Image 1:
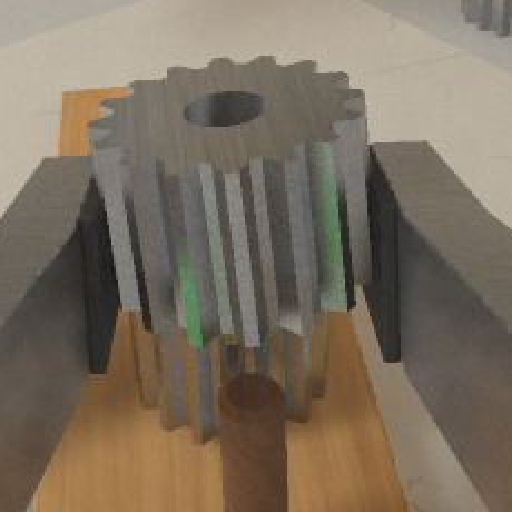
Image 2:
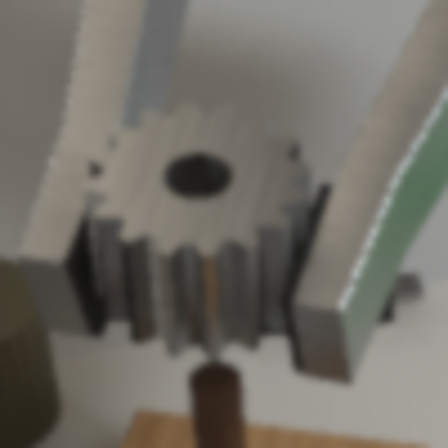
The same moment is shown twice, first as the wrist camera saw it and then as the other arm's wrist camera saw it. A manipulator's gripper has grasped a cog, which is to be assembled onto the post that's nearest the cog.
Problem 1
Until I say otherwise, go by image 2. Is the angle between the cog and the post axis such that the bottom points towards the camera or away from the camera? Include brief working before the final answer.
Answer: Bottom at x=204, y=281
20 mm back along its center line: x=198, y=187
If it were straight, that would be at x=195, y=176
The difference has a component of 10.2 px towards the camera
At about 3.78 px/mm, that's 10.2 / 3.78 = 2.7 mm
Its back end leans asin(2.7 / 20) = 8° that way, so its bottom points away from the camera
Answer: Away

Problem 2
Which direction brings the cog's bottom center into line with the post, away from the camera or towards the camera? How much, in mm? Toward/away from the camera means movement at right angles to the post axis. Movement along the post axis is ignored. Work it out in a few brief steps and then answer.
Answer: Image 2: bottom at x=204, y=281, post at x=214, y=373
Image 1: bottom at x=244, y=265, post at x=250, y=391
Let g be the gap along the axis, d the offset away from image 2's camera, and s the offset to the right in image 2
s ≈ -0.4 mm
In image 2 it looks 14.9 mm out along the axis: 0.76 g + 0.65 d = 14.9
In image 1 it looks 15.3 mm out along the axis: 0.71 g - 0.65 d - 0.27 s = 15.3
Solving: g = 20.5 mm, d = -1.0 mm
Answer: 1.0 mm away

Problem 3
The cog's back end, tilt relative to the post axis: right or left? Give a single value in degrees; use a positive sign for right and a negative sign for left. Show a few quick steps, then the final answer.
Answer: Bottom at x=204, y=281
20 mm back along its center line: x=198, y=187
If it were straight, that would be at x=195, y=176
The difference has a component of 2.4 px right
At about 6.56 px/mm, that's 2.4 / 6.56 = 0.4 mm
Its back end leans asin(0.4 / 20) = 1° that way, so its bottom points left
Answer: 1

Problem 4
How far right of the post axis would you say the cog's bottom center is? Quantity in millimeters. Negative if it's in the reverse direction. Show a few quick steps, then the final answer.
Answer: Bottom at x=204, y=281, post at x=214, y=373
Gap along the axis ≈ 20.4 mm
Pushed straight on, it lands at x=212, y=377
Its miss has a component of 2.2 px left
Scale that way ≈ 5.88 px/mm
Offset = 2.2 / 5.88 = 0.4 mm
Answer: -0.4
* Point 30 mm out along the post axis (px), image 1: x=242, y=210
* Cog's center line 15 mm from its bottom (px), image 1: x=231, y=161
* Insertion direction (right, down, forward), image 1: [0.06, 0.91, 0.42]
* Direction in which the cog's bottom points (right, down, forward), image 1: [0.12, 0.94, 0.31]
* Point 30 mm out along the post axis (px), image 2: x=202, y=228
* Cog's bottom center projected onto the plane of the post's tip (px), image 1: x=249, y=385

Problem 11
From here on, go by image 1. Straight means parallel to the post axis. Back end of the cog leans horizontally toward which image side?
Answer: Left

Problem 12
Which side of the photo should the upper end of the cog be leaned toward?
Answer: The right.
